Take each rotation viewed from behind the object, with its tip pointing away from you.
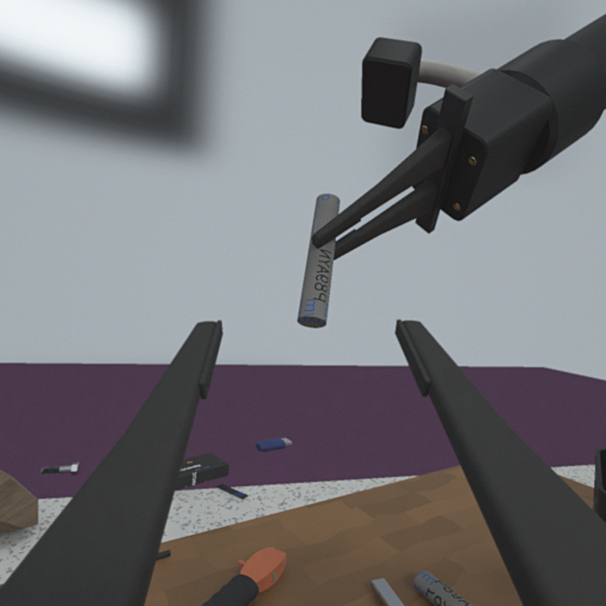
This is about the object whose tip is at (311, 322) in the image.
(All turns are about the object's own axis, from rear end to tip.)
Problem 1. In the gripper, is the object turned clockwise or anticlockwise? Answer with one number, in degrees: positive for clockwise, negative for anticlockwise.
-5

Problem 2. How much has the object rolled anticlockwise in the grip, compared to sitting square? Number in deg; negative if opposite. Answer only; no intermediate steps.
5
